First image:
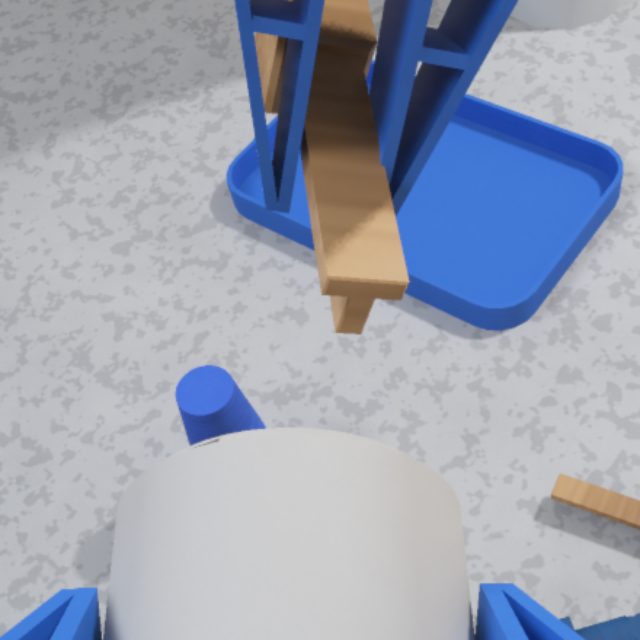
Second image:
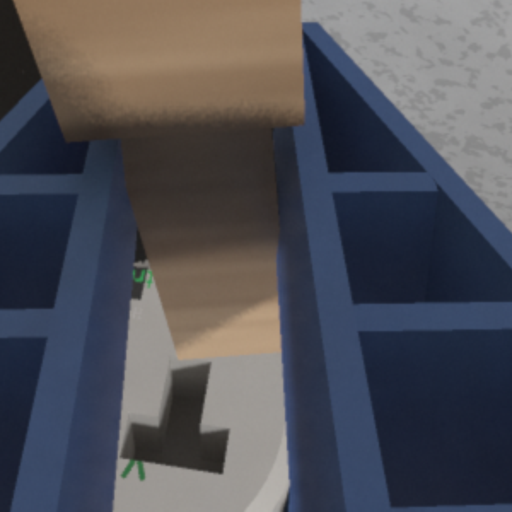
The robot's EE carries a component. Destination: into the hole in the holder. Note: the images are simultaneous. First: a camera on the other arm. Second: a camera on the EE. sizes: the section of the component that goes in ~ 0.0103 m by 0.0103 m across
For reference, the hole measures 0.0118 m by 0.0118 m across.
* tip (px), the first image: [358, 309]
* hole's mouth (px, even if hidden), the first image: [325, 507]
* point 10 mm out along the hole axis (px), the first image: [323, 428]
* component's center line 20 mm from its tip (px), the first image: [339, 196]
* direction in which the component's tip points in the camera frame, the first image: [0.13, 0.85, -0.50]
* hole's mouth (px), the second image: [181, 410]
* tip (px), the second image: [232, 301]
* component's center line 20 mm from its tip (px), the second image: [216, 208]
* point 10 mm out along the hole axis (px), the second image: [180, 383]
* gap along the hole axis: 29 mm
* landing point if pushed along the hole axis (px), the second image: [226, 396]
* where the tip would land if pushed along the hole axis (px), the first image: [369, 517]

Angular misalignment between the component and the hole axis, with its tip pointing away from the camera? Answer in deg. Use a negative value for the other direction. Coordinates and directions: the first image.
1

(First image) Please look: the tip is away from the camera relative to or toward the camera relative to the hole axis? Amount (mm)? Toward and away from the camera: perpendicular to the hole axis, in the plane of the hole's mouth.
3 mm away

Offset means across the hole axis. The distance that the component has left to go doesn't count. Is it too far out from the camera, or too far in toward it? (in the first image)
Too far out from the camera, 3 mm.

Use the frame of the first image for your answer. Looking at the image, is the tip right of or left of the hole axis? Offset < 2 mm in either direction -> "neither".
right

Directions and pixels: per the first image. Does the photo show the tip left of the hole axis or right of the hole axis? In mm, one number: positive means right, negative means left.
5

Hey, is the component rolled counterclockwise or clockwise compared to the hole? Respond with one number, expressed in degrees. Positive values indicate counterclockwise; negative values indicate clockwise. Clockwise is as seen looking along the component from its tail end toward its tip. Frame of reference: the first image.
11

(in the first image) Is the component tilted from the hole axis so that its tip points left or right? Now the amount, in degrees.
5 degrees right

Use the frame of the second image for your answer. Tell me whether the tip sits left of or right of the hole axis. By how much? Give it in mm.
5 mm right

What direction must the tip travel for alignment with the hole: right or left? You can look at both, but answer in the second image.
left
